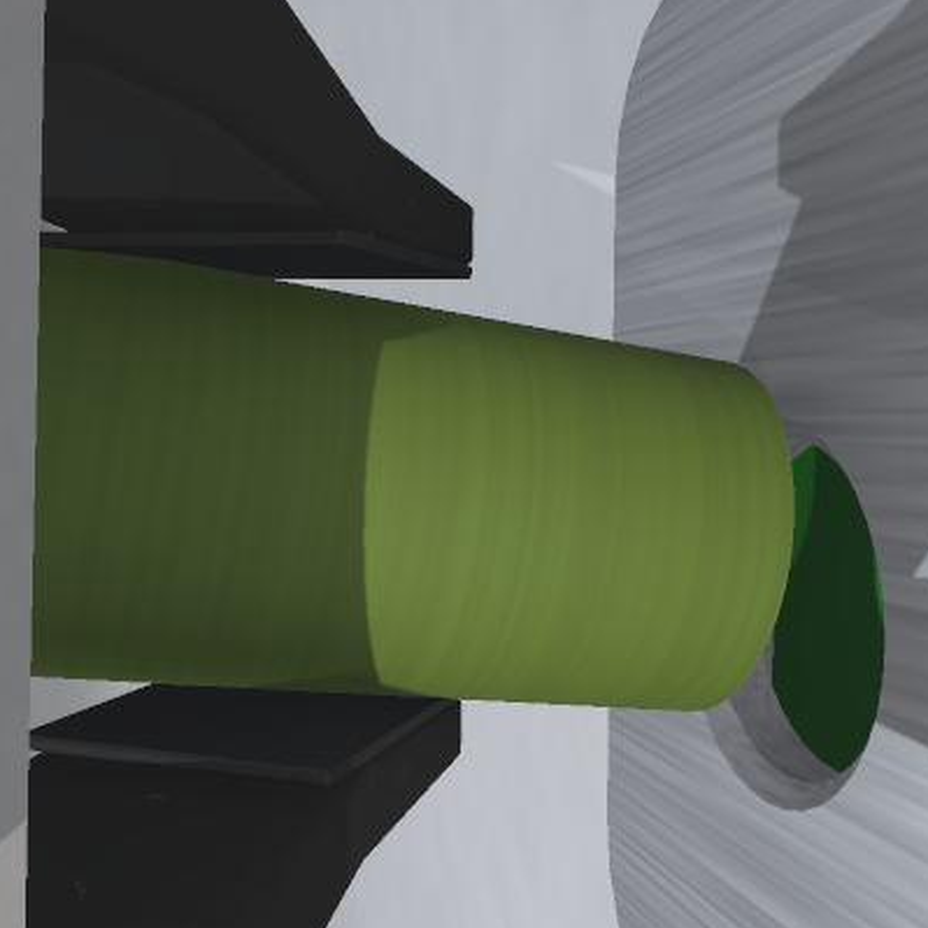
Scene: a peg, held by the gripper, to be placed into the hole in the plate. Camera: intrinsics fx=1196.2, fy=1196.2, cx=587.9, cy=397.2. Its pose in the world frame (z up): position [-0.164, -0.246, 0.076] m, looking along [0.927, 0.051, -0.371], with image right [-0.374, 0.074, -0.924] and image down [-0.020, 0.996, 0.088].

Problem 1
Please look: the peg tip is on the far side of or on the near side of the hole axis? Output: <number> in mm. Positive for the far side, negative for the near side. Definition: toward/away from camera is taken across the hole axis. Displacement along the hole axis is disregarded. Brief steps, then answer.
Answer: Tip at (697, 532), hole at (768, 607)
Gap along the axis ≈ 7.0 mm
Pushed straight in, it lands at (771, 530)
Its miss has a component of 7.0 px to the near side
Scale that way ≈ 5.97 px/mm
Offset = 7.0 / 5.97 = 1.2 mm
=> -1.2
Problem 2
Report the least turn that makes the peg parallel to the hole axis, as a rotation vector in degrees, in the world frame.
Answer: [-7, 1, 0]
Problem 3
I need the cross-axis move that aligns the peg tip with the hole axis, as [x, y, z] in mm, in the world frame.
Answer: [0.0, 6.5, 0.7]
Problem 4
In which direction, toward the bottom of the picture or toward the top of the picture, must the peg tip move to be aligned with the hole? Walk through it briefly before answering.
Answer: Tip at (697, 532), hole at (768, 607)
Gap along the axis ≈ 7.0 mm
Pushed straight in, it lands at (771, 530)
Its miss has a component of 76.8 px toward the top of the picture
Scale that way ≈ 11.86 px/mm
Offset = 76.8 / 11.86 = 6.5 mm
=> down
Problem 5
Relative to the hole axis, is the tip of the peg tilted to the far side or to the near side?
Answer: far side
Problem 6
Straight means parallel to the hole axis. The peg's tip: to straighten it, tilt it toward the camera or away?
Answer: Toward, by 2°.
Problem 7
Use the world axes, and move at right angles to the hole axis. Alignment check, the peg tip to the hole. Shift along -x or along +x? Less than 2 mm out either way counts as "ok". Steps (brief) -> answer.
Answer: Move toward the bottom of the picture ≈ 6.5 mm, along [-0.17, 0.98, 0.11]
Move to the far side ≈ 1.2 mm, along [0.99, 0.17, 0.01]
x: 6.5 × -0.17 + 1.2 × 0.99 = 0.1 mm
=> ok
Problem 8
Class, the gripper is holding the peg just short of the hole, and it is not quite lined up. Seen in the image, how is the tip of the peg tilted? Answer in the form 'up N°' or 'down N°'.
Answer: down 7°
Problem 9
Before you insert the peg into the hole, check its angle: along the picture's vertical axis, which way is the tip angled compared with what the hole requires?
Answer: Down
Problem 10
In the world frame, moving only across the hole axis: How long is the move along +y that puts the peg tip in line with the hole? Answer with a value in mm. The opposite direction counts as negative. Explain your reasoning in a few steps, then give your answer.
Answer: Move toward the bottom of the picture ≈ 6.5 mm, along [-0.17, 0.98, 0.11]
Move to the far side ≈ 1.2 mm, along [0.99, 0.17, 0.01]
y: 6.5 × 0.98 + 1.2 × 0.17 = 6.6 mm
=> 6.6
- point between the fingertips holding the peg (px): (336, 475)
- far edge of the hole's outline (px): (692, 606)
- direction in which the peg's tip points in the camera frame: [0.91, 0.15, 0.38]
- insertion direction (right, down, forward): [0.93, 0.02, 0.37]
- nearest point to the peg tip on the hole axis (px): (695, 611)
